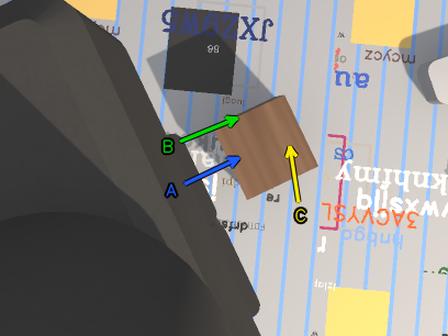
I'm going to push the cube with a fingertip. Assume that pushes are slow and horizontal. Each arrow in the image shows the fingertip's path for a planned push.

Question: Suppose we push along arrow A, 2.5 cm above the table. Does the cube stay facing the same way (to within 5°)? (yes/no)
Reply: yes
